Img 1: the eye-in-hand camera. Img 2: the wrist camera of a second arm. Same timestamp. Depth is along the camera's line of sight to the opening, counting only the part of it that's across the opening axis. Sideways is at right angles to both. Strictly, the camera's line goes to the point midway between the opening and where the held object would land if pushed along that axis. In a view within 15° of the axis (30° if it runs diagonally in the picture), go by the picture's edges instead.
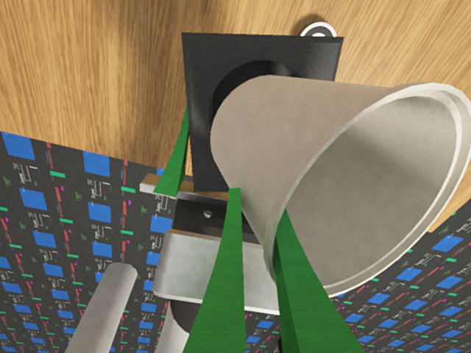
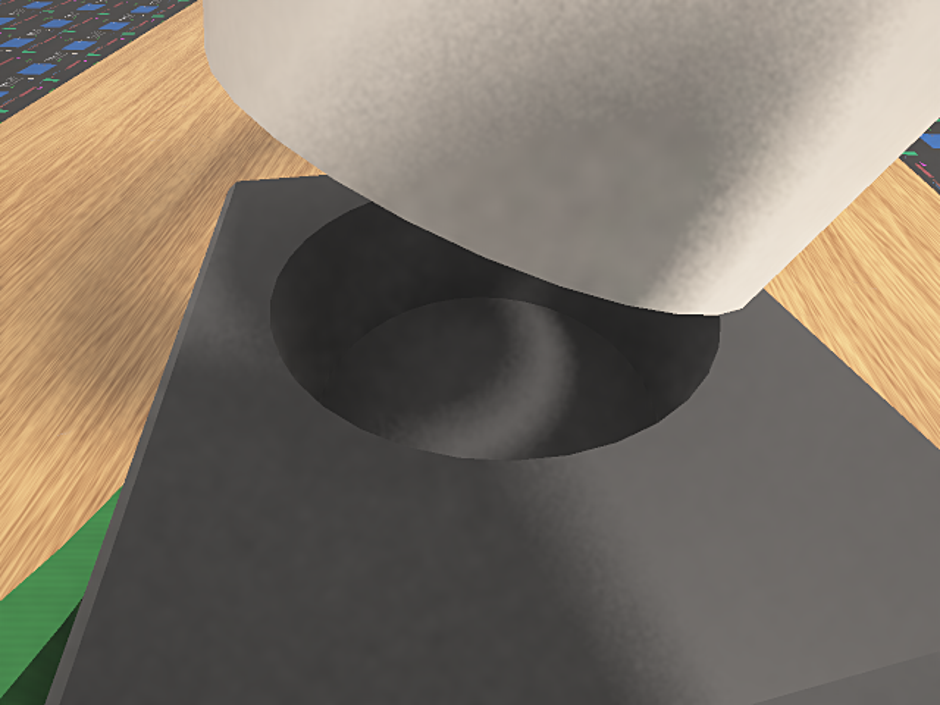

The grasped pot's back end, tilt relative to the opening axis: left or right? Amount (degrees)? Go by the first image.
20° right
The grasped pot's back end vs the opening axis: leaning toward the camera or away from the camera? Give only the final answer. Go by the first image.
away
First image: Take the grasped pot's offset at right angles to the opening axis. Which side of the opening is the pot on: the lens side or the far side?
the far side
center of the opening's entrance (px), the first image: [260, 118]
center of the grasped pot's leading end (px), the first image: [264, 135]
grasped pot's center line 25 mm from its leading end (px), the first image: [298, 159]
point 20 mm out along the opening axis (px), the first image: [265, 132]
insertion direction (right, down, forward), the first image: [0.00, -0.50, 0.87]
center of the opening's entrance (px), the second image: [493, 275]
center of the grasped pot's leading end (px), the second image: [510, 143]
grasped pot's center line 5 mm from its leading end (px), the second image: [535, 84]
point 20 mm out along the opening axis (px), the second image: [503, 88]
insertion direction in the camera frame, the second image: [-0.01, 0.71, 0.70]
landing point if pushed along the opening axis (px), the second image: [500, 289]
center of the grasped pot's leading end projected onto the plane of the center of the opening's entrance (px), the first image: [260, 123]
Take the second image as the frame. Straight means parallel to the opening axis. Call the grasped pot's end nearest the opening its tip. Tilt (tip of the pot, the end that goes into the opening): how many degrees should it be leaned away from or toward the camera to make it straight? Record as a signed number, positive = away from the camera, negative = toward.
7°
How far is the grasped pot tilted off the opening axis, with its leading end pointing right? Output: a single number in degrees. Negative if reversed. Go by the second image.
-20
